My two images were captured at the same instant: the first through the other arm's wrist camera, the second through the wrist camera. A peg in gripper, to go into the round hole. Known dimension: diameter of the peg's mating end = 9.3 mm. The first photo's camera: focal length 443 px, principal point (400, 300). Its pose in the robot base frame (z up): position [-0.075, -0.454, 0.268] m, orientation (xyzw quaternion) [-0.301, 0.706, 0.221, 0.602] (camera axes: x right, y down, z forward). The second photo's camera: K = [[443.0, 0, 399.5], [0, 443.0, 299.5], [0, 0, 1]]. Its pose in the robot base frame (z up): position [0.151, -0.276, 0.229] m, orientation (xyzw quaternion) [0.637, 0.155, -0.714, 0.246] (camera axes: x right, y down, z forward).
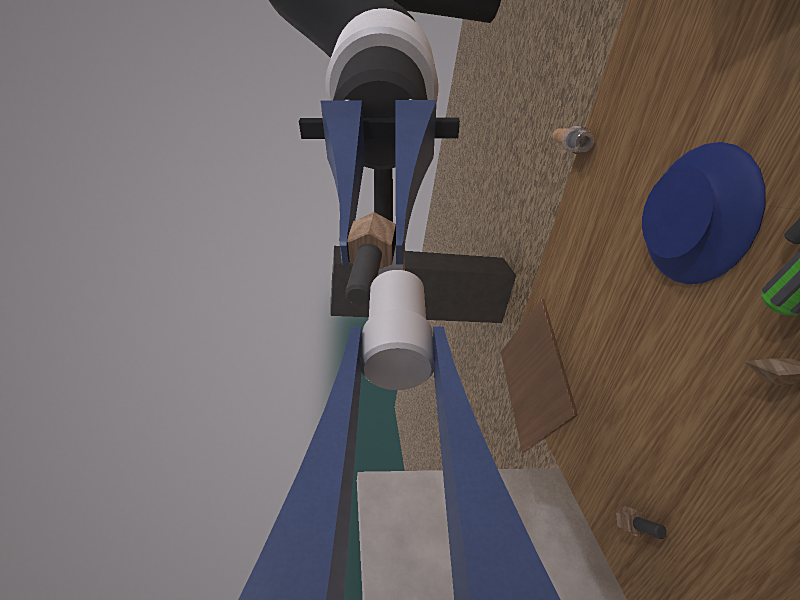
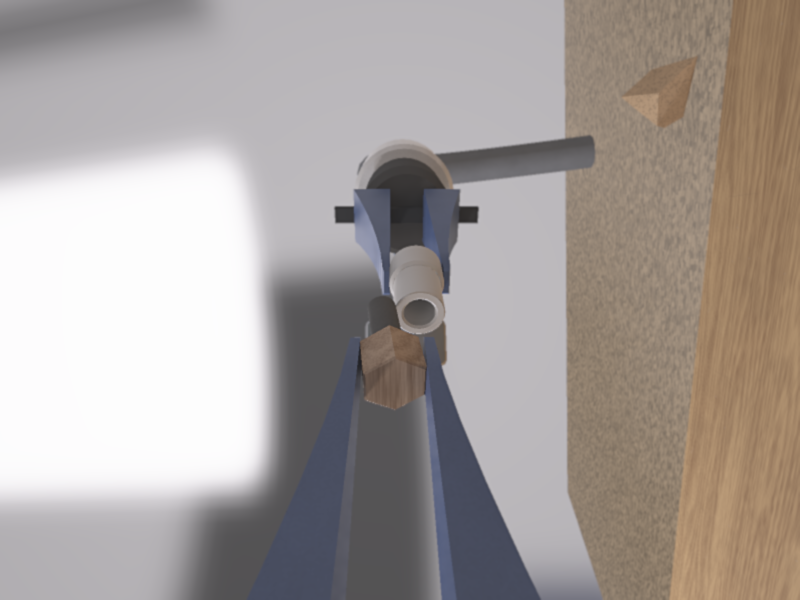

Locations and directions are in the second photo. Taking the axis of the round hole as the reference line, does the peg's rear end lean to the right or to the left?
right

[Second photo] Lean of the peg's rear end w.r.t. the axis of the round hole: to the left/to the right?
right

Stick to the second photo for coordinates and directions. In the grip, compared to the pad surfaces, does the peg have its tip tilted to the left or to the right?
left

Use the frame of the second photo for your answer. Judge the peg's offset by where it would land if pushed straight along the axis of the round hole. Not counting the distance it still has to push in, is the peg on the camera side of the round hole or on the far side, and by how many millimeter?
On the camera side, 4 mm.

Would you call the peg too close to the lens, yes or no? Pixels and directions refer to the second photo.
Yes

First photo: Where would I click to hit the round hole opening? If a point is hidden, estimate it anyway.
(397, 289)

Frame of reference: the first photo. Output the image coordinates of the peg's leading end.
(358, 296)

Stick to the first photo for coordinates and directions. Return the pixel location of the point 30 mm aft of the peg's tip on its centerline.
(372, 243)

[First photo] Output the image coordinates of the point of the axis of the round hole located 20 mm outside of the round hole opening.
(396, 252)

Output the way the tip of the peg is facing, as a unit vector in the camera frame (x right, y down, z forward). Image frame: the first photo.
[-0.11, 0.68, -0.72]

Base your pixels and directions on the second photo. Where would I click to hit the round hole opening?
(419, 313)

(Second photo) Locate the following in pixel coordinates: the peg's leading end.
(381, 306)

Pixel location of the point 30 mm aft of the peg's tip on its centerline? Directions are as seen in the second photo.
(392, 366)

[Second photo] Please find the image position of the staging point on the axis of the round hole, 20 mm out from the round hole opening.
(423, 352)

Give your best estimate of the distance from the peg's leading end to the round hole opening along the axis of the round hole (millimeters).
1 mm

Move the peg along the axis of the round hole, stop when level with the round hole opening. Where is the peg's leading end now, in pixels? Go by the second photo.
(381, 305)

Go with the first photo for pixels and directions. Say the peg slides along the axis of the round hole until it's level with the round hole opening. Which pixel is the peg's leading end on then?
(358, 298)

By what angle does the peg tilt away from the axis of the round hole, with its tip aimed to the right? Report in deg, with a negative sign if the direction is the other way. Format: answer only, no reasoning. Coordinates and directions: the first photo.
-7

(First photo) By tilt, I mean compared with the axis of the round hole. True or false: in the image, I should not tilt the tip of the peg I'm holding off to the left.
True
